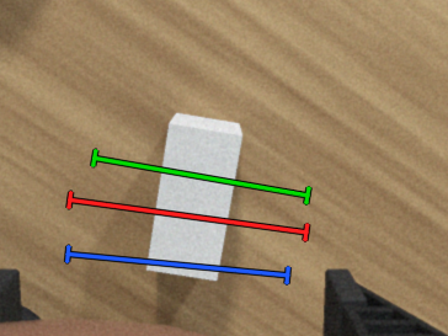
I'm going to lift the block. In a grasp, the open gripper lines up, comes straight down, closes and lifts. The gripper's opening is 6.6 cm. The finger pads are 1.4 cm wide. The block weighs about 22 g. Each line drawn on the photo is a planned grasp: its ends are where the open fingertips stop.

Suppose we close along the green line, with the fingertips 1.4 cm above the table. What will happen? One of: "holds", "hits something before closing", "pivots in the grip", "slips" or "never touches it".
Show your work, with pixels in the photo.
Open fingertips: (94, 158) and (307, 195)
Way in: clear.
The fingers overlap it by 1.4 cm from their tips.
Width at the pads: 2.0 cm
Once gripped, the pads press on it head-on.
Weight: about 22 g
Center of mass: (195, 192), 0.5 cm horizontally from the middle of where it's gripped
The pads can hold that.
Answer: holds
